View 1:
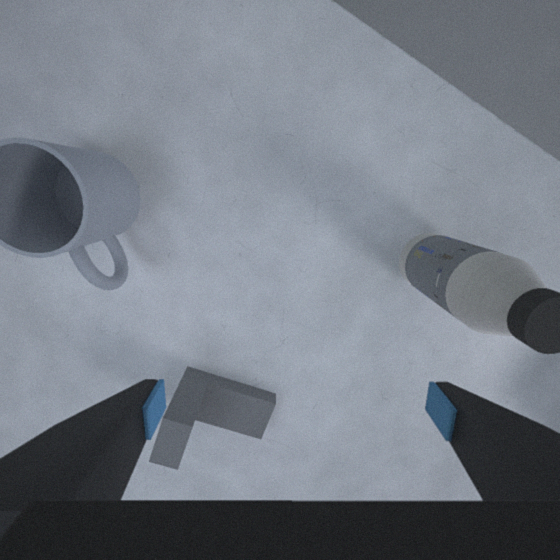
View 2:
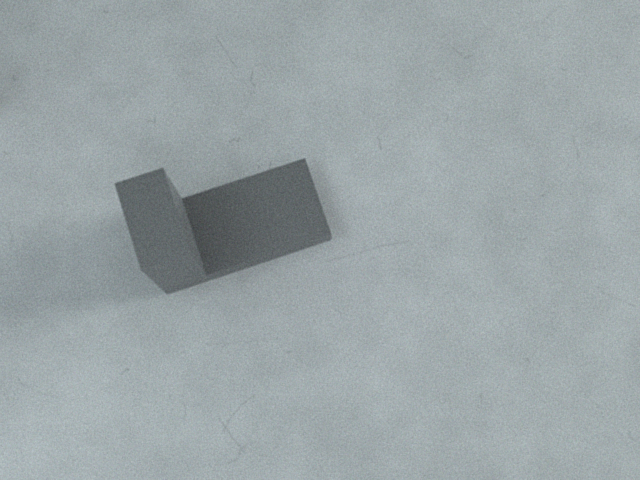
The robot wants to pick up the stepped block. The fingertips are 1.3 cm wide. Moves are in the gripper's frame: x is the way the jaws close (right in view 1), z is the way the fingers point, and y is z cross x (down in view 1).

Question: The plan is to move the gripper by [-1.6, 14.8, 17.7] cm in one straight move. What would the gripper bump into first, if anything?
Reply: The stepped block

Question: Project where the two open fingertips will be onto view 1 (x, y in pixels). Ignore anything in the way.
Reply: [214, 417] and [315, 418]

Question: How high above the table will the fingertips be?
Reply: -0.2 cm

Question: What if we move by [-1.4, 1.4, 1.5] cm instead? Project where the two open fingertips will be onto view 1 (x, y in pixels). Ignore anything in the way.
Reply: [147, 401] and [377, 402]

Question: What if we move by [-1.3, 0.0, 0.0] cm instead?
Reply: [132, 392] and [394, 394]
